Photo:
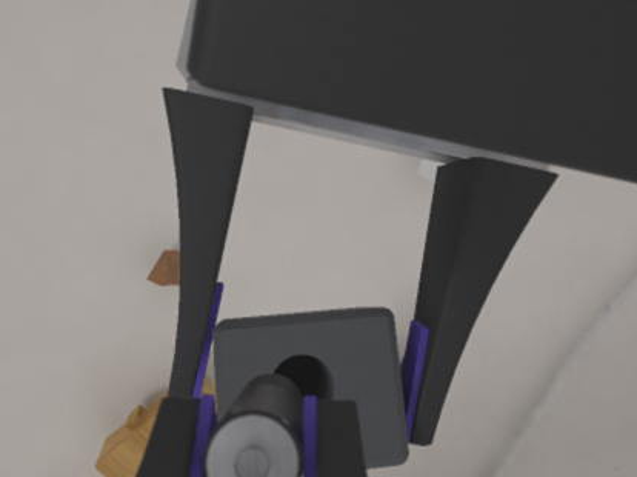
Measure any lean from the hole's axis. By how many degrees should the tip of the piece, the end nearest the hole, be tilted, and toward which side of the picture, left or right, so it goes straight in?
6° to the left
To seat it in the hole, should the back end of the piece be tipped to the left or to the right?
right
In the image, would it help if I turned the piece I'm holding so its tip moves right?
No
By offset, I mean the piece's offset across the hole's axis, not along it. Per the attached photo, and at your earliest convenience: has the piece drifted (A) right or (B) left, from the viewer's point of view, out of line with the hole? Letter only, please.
B
